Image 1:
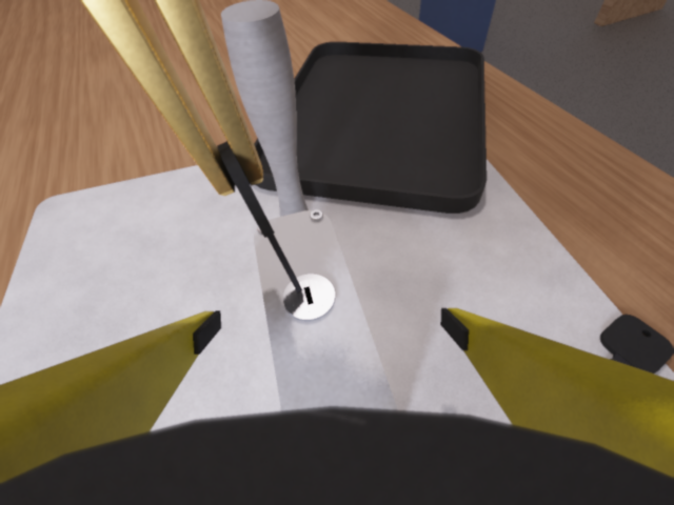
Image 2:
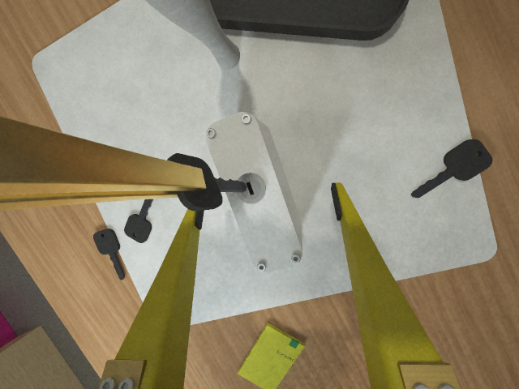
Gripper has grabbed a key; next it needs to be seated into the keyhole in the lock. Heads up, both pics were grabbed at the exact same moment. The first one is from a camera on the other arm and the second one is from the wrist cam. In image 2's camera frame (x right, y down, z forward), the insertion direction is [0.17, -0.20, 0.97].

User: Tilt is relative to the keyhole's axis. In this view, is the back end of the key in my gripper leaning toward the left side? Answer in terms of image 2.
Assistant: Yes
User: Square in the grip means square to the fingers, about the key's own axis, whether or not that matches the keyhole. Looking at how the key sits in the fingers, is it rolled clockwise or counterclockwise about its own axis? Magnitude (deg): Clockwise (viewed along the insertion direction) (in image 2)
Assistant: 10 degrees counterclockwise
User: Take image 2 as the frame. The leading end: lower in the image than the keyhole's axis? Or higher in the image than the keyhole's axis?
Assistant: Higher
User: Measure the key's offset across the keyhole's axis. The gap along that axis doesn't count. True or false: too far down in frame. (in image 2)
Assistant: False
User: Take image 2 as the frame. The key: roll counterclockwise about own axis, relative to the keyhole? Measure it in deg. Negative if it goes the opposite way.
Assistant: 10
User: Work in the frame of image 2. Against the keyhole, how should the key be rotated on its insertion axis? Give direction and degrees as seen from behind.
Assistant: Clockwise 10°
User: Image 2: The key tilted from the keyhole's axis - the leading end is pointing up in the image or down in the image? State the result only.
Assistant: Down
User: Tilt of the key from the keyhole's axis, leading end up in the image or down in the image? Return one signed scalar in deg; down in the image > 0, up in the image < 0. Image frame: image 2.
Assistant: 10
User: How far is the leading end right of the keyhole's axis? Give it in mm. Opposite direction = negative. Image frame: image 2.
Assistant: -3.6
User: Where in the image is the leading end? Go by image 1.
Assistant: (299, 289)
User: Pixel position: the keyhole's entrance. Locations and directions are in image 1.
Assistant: (308, 295)
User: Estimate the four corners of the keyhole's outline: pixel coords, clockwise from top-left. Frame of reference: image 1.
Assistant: (303, 287), (309, 285), (314, 304), (307, 305)
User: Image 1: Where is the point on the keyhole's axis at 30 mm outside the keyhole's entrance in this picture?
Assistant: (297, 246)
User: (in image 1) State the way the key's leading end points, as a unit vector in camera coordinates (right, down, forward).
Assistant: [0.29, 0.73, 0.62]
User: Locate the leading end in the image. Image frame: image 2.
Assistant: (244, 185)
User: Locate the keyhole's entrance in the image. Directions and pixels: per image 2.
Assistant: (250, 188)
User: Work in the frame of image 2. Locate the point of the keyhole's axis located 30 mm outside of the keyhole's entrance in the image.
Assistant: (237, 198)
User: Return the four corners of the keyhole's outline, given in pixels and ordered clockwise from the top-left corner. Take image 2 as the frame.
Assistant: (245, 182), (249, 181), (254, 194), (250, 195)
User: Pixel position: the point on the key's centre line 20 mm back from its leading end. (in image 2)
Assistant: (227, 184)
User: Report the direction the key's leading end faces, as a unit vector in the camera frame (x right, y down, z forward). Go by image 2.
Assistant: [0.41, 0.00, 0.91]
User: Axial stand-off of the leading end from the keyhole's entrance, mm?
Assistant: 0.8 mm
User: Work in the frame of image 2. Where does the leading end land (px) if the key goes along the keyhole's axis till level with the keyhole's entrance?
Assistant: (244, 185)
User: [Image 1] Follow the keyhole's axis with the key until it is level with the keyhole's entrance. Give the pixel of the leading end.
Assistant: (299, 291)
